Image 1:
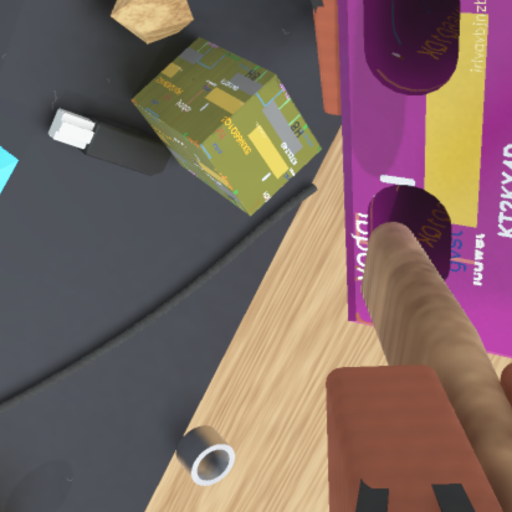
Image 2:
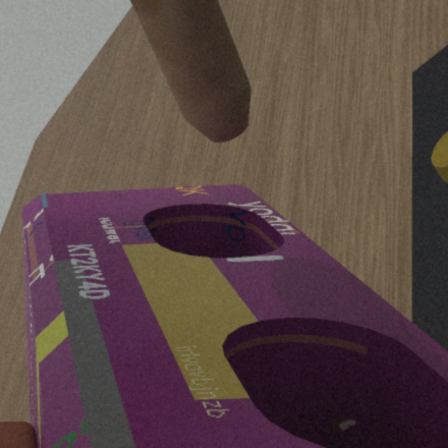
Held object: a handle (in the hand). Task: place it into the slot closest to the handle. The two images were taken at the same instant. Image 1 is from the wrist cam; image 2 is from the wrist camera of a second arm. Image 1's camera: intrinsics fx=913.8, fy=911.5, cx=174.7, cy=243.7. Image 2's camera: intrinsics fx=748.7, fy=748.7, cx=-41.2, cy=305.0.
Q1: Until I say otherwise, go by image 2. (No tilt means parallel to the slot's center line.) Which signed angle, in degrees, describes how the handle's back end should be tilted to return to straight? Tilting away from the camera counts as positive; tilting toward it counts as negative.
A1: +25°
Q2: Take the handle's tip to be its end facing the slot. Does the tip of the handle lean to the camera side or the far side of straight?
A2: It leans to the far side, by 25°.
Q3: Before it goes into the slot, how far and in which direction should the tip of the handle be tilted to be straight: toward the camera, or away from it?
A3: 25° toward the camera
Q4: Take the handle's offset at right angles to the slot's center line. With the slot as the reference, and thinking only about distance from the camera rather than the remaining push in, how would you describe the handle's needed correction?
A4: Further from the camera
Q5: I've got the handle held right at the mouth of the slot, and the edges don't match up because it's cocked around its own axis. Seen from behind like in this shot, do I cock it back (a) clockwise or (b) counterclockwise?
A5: b
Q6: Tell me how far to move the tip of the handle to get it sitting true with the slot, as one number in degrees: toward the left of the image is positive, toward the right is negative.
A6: 21°
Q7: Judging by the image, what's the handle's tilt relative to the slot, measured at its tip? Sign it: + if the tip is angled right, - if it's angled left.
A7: 21°
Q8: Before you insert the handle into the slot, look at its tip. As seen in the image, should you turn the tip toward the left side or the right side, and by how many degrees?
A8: The left side, 21 degrees
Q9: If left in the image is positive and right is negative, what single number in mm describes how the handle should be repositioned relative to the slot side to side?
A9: +0.7 mm
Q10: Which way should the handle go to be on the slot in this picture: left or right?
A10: left
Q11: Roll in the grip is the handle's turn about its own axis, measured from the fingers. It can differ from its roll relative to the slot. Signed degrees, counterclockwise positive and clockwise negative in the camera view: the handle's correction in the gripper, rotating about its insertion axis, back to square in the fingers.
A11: 9°
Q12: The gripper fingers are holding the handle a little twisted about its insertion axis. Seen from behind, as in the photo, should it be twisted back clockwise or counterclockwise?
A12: Counterclockwise
